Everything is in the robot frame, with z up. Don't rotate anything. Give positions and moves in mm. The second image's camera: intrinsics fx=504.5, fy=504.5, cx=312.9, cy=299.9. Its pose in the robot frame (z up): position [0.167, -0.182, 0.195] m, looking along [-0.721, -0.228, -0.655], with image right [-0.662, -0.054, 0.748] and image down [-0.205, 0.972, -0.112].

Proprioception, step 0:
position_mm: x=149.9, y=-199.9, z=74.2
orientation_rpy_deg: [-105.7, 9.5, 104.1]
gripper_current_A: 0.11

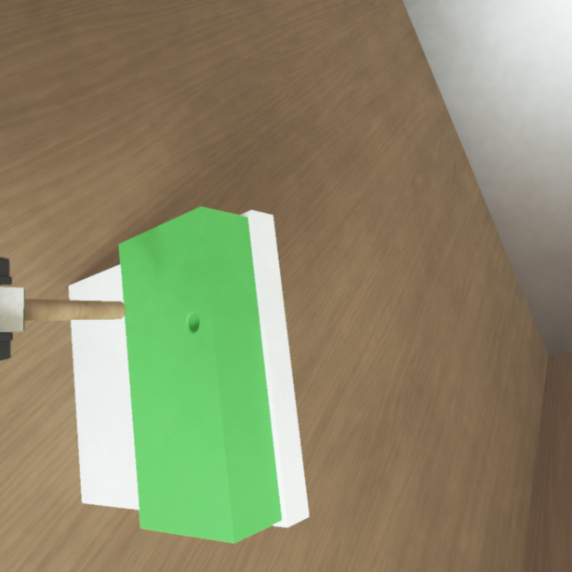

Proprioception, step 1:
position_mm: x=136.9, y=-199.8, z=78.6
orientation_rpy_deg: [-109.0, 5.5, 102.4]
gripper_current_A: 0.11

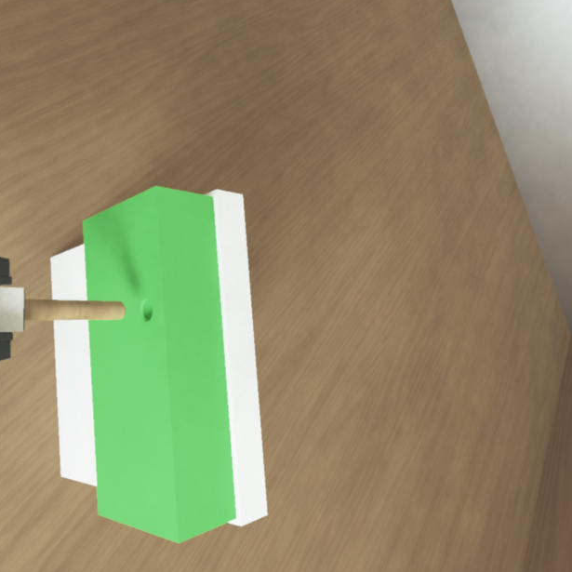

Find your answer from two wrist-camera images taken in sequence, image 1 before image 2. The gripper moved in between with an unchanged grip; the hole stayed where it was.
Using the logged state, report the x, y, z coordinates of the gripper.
x=136.9, y=-199.8, z=78.6
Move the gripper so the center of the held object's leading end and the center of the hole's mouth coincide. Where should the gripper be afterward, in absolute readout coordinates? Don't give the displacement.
x=130.4, y=-201.1, z=78.5
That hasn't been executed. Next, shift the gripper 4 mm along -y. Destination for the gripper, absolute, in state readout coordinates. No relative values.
x=136.9, y=-203.8, z=78.6
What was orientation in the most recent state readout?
[-109.0, 5.5, 102.4]
